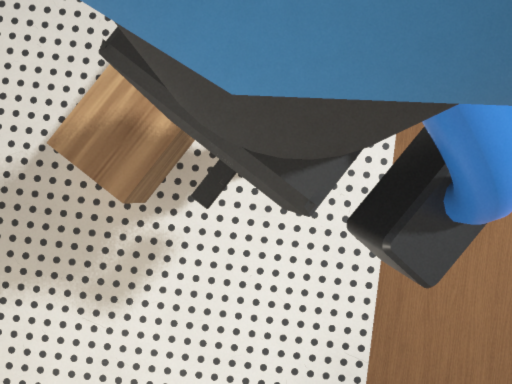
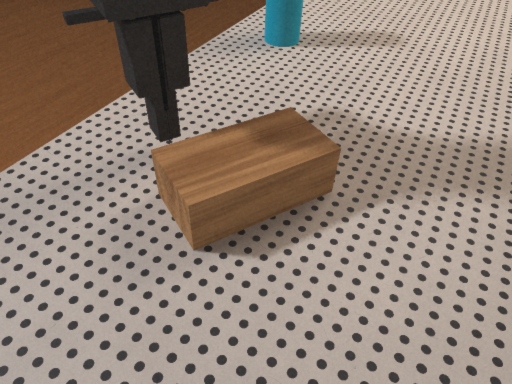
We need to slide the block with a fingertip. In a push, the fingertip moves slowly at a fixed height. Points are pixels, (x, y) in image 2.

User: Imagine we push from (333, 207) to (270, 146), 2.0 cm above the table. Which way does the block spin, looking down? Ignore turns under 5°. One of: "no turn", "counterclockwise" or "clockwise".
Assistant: counterclockwise
